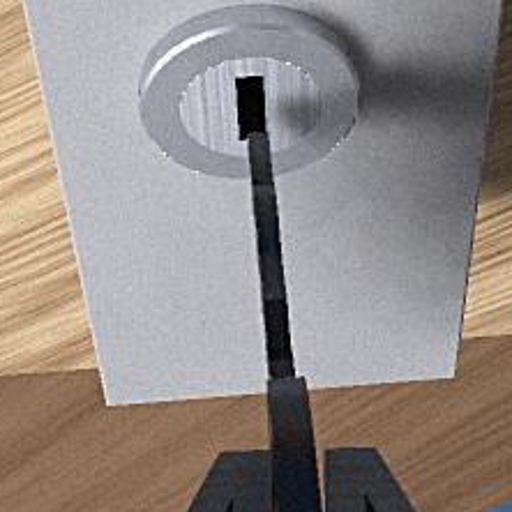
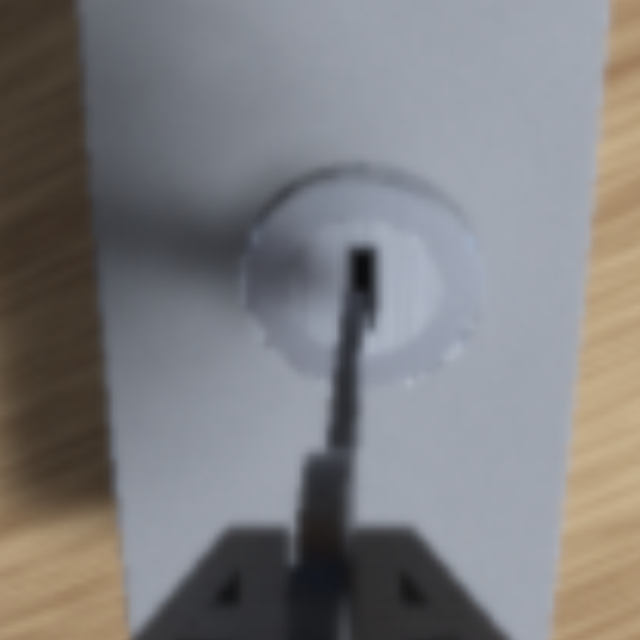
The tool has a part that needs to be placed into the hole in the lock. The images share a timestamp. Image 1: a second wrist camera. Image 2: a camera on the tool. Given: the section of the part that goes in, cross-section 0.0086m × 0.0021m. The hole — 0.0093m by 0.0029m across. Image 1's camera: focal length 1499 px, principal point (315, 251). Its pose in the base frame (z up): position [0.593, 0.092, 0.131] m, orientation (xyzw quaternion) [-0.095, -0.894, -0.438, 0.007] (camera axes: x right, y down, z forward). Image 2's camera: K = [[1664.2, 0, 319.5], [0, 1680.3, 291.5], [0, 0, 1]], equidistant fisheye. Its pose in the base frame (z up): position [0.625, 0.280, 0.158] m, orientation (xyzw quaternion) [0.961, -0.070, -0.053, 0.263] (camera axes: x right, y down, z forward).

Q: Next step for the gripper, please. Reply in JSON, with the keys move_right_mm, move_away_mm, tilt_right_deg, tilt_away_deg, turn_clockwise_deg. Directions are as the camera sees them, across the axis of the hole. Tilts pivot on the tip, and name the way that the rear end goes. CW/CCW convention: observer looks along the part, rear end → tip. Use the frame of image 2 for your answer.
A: {"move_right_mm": 0.4, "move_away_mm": 0.0, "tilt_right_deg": 0, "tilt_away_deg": 0, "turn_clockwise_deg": 0}
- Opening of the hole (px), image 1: (251, 108)
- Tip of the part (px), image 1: (258, 141)
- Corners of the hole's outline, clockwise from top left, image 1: (235, 77), (263, 75), (266, 138), (239, 140)
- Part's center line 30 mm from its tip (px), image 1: (283, 392)
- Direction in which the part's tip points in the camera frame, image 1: [-0.10, -0.79, 0.61]
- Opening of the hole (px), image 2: (361, 288)
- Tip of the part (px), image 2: (355, 314)
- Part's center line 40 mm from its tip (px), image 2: (327, 608)
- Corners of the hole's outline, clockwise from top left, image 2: (346, 244), (378, 245), (376, 331), (346, 330)
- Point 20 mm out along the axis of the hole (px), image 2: (351, 412)
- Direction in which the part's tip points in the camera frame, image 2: [0.07, -0.51, 0.86]
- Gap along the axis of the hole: 5 mm
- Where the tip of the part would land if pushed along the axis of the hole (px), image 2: (358, 288)
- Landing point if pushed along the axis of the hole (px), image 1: (254, 107)
